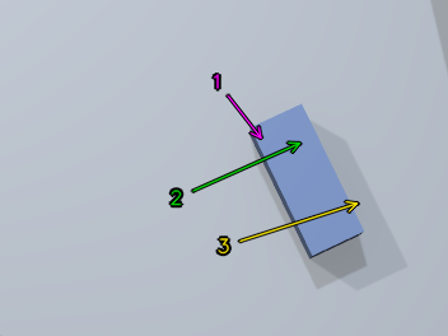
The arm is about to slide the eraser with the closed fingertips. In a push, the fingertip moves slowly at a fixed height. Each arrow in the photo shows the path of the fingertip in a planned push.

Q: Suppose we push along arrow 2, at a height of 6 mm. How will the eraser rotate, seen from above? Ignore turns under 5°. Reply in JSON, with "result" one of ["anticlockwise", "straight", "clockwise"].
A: {"result": "clockwise"}
